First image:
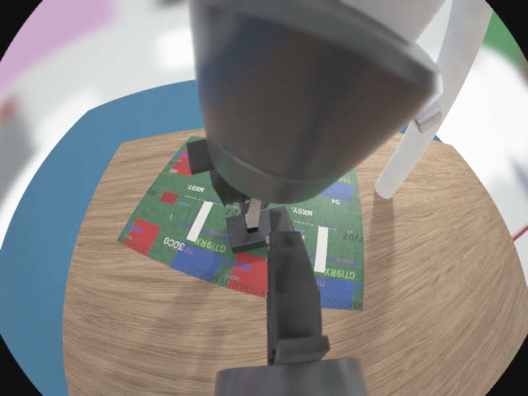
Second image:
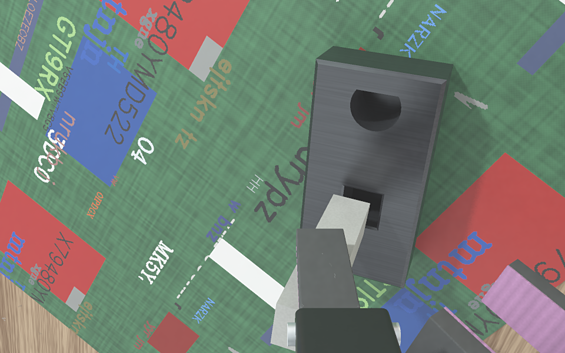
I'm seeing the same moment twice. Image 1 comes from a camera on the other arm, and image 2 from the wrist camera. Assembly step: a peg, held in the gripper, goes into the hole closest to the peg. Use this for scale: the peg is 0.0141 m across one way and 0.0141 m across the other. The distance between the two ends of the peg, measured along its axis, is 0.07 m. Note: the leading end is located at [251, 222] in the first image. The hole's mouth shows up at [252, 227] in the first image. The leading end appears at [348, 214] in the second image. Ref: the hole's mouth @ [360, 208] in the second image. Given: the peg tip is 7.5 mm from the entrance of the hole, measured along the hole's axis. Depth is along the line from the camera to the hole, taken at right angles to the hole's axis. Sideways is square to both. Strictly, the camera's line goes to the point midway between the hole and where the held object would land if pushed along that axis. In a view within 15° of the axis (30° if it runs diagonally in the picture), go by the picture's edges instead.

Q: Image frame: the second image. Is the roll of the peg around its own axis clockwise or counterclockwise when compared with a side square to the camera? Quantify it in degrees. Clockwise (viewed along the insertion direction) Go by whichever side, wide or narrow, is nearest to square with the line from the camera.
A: counterclockwise, 10 deg

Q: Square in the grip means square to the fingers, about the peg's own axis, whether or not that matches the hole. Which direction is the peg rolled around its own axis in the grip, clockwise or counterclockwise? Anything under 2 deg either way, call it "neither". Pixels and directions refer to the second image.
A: clockwise

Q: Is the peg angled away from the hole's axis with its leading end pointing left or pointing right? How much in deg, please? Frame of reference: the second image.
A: left, 3 deg
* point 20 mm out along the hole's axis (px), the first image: [251, 219]
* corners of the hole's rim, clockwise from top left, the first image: [245, 223], [256, 221], [258, 230], [247, 233]
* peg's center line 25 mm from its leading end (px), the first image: [252, 213]
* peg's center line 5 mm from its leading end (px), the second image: [345, 220]
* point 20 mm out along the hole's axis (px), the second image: [347, 233]
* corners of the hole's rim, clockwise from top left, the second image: [343, 186], [381, 195], [376, 229], [339, 219]
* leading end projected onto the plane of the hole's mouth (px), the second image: [353, 206]
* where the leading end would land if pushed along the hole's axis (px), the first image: [251, 225]

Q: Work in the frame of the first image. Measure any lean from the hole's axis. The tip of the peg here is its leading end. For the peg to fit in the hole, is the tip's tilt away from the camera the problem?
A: Yes
